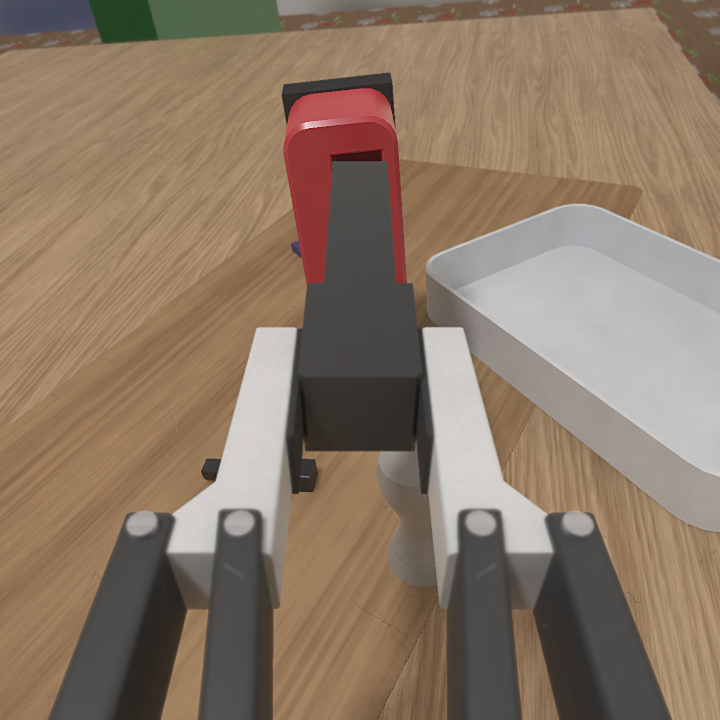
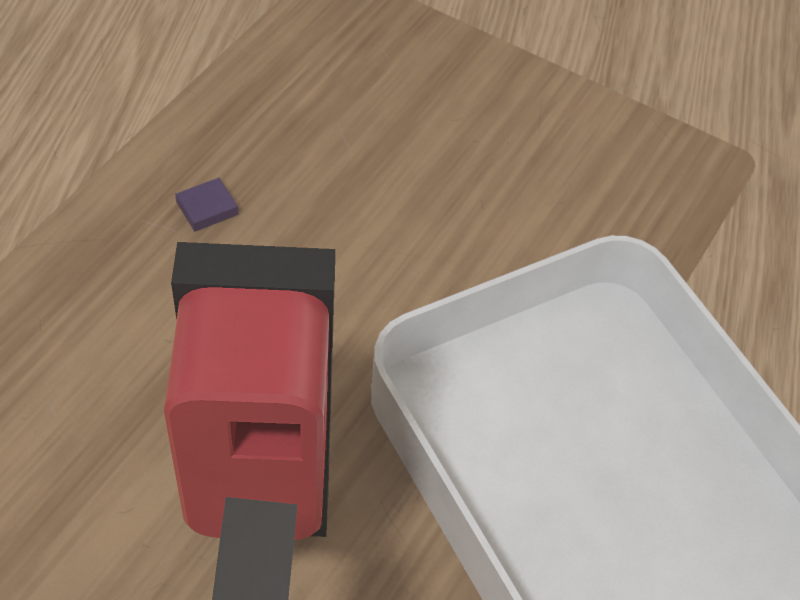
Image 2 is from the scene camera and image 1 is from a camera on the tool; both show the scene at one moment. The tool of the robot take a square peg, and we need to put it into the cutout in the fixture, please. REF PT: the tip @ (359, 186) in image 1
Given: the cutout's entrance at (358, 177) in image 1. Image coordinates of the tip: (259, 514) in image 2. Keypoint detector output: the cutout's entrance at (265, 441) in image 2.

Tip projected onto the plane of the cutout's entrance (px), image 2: (266, 427)
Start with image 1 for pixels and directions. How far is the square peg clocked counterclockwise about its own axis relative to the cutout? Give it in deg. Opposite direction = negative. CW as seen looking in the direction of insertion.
-6
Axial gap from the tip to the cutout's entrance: 24.6 mm
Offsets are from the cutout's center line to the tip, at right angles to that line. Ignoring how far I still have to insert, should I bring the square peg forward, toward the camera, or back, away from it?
I should bring it back.
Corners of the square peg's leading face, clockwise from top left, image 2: (225, 496), (297, 504), (291, 531), (222, 524)
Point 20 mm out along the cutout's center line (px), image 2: (259, 510)
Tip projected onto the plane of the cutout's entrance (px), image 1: (358, 158)
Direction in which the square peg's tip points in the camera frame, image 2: [0.04, -0.83, 0.55]
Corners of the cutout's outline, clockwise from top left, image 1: (331, 156), (381, 150), (385, 198), (337, 203)
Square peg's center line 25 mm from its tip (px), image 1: (359, 225)
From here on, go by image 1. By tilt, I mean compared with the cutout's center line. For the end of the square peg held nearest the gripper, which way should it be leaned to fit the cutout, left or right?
right
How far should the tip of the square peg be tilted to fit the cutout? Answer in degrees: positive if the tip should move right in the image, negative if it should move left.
-2°
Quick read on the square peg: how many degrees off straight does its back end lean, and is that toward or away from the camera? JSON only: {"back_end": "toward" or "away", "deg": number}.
{"back_end": "away", "deg": 3}
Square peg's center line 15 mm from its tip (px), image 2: (252, 572)
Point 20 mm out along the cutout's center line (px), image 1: (360, 201)
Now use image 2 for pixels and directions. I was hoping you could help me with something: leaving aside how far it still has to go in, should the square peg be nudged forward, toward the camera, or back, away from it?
back
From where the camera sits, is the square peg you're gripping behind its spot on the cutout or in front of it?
In front
